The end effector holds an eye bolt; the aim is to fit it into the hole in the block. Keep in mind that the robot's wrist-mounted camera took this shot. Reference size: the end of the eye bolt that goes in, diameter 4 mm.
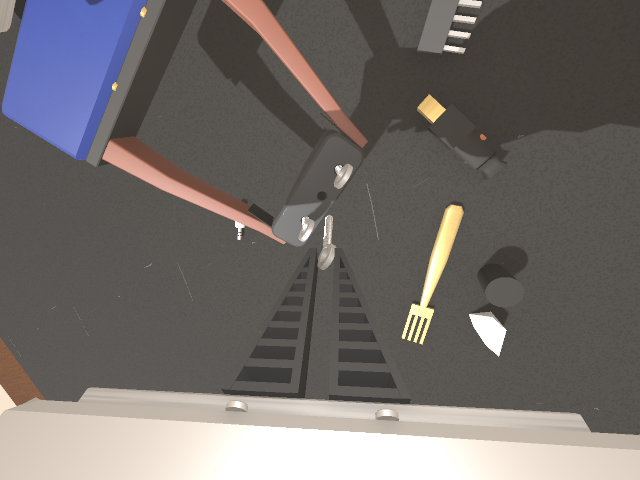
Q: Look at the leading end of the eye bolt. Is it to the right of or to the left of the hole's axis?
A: right
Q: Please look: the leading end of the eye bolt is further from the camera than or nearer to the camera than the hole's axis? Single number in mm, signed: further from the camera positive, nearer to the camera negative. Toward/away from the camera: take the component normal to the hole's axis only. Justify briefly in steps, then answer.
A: Tip at (329, 217), hole at (322, 196)
Gap along the axis ≈ 3.6 mm
Pushed straight in, it lands at (328, 215)
Its miss has a component of 19.8 px further from the camera
Scale that way ≈ 1.75 px/mm
Offset = 19.8 / 1.75 = 11.3 mm
Final answer: +11.3
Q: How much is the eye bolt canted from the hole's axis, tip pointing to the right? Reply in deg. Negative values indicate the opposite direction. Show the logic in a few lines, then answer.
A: Tip at (329, 217)
30 mm back along its center line: (326, 254)
If it were straight, that would be at (335, 245)
The difference has a component of 11.0 px to the left
At about 2.27 px/mm, that's 11.0 / 2.27 = 4.8 mm
Its rear end leans asin(4.8 / 30) = 9° that way, so its tip points to the right
Final answer: +9
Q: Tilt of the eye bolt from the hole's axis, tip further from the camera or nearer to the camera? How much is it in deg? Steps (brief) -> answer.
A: Tip at (329, 217)
30 mm back along its center line: (326, 254)
If it were straight, that would be at (335, 245)
The difference has a component of 8.1 px further from the camera
At about 1.96 px/mm, that's 8.1 / 1.96 = 4.1 mm
Its rear end leans asin(4.1 / 30) = 8° that way, so its tip points nearer to the camera
Final answer: 8° nearer
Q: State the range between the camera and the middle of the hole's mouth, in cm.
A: 14.0 cm
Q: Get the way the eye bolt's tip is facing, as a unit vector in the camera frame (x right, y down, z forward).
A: [0.07, -0.61, 0.79]
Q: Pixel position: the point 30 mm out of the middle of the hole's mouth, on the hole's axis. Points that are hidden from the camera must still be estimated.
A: (326, 219)
